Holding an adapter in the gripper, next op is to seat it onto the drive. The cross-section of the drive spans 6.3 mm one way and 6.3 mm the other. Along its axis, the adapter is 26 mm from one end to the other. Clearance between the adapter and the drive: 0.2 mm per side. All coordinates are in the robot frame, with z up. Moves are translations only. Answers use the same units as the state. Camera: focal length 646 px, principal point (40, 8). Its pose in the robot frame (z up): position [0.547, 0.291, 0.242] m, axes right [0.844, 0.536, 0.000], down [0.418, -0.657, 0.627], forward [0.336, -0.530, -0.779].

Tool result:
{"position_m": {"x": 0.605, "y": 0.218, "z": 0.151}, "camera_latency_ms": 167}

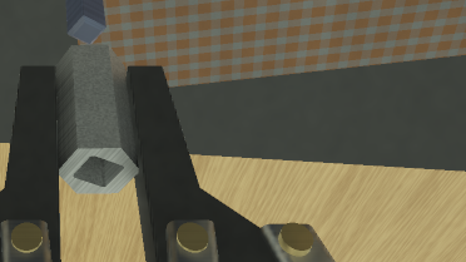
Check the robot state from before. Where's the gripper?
{"x": 0.605, "y": 0.218, "z": 0.151}
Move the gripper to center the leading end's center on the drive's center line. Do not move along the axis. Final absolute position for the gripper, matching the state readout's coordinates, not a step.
{"x": 0.605, "y": 0.218, "z": 0.151}
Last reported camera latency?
167 ms
